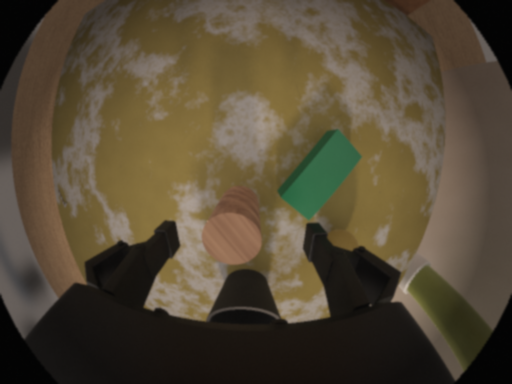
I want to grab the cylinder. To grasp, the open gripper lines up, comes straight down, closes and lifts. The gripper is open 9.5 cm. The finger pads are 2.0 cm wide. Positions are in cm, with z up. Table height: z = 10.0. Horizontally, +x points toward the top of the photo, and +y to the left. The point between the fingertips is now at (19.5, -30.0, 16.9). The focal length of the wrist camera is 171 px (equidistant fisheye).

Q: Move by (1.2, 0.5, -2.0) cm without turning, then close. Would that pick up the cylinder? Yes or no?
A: Yes
